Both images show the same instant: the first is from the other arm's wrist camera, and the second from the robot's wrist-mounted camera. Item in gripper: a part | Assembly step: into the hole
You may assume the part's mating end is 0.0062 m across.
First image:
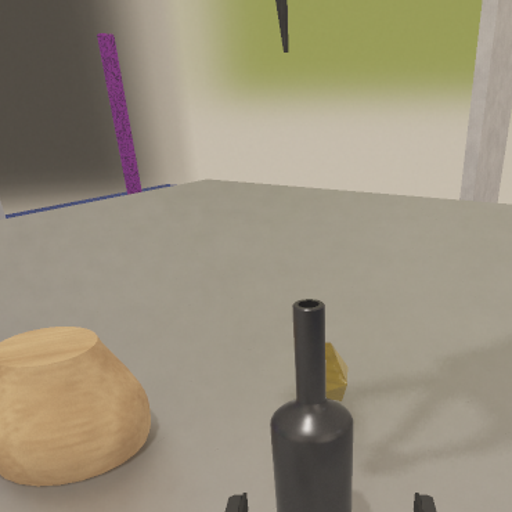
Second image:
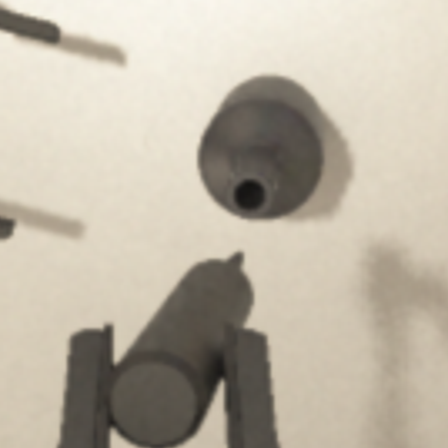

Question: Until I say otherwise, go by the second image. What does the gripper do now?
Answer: Swing the part's rear end 4° down in the image, pivoting on its leading end. Shift the part 2 mm left and 3 mm down in the image. Then push it straight in.
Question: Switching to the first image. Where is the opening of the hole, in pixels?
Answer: [308, 304]
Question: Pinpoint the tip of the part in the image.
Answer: [286, 52]
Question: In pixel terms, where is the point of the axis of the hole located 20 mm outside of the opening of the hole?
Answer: [306, 237]
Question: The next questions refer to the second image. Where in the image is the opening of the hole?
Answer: [249, 195]
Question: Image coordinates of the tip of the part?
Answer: [240, 253]
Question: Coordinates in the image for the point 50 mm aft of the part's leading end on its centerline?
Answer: [199, 324]
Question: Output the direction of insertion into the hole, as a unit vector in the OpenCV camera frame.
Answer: [0.12, -0.15, 0.98]
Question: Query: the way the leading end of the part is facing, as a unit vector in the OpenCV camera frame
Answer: [0.15, -0.09, 0.99]
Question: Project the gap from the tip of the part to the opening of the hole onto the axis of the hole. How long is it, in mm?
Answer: 65 mm
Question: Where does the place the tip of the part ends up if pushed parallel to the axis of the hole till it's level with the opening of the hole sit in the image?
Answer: [261, 178]
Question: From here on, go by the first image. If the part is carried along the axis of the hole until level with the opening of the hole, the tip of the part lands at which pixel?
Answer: [296, 302]
